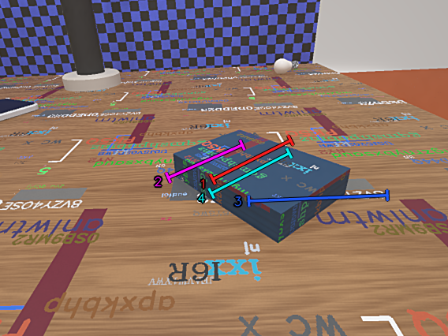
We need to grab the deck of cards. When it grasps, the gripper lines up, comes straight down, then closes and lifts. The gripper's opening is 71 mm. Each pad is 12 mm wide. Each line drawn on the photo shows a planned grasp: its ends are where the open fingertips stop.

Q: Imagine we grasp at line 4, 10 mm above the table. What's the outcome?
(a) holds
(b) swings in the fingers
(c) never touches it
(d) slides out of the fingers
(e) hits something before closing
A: a
